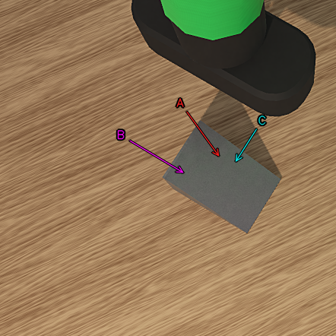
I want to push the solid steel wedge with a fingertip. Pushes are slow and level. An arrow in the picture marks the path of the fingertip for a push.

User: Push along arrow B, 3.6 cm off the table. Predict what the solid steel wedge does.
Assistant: It slides, and turns counterclockwise by about 10° (seen from above).
